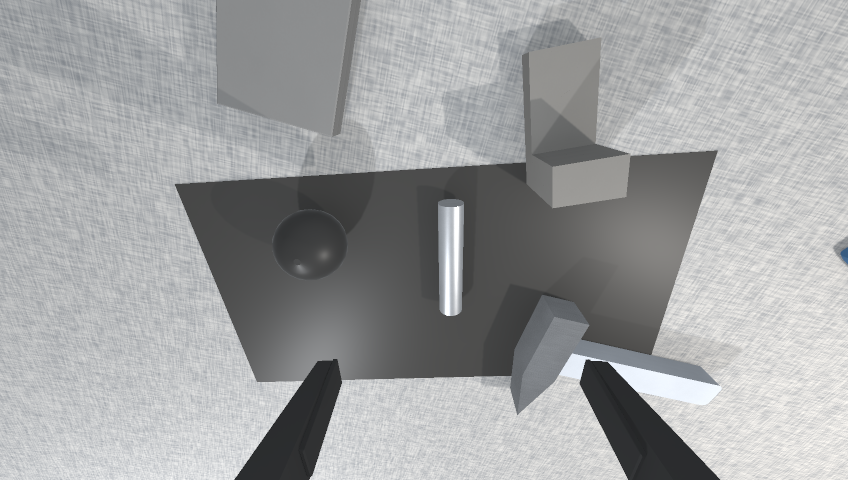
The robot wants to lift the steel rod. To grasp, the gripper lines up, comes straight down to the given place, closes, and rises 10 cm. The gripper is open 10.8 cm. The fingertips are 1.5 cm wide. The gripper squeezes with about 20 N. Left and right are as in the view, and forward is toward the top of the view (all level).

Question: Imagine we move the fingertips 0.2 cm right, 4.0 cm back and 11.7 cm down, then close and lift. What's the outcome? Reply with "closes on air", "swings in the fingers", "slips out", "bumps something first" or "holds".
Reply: holds

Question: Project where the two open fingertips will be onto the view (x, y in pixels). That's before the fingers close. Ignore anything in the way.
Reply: [385, 294] and [512, 293]

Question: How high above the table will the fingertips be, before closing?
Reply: 0.6 cm

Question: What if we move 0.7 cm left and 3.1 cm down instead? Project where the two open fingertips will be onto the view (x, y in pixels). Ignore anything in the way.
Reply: [342, 324] and [543, 324]

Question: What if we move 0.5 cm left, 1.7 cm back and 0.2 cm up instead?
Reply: [332, 400] and [564, 402]
